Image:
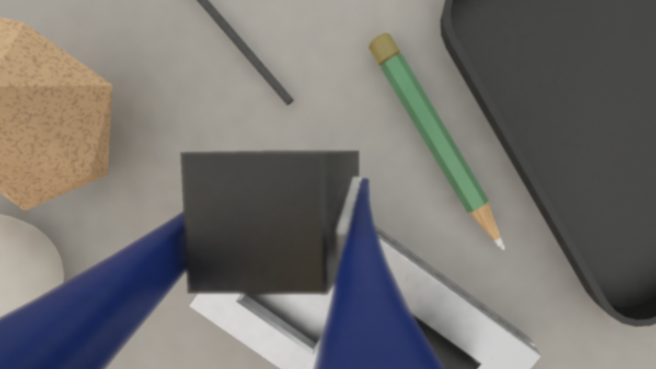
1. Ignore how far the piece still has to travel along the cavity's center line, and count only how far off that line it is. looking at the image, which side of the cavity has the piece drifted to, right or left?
right
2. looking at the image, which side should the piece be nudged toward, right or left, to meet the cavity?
left
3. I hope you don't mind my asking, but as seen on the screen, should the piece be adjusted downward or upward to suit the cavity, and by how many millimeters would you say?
Downward, 34.7 mm
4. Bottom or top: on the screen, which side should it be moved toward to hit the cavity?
bottom
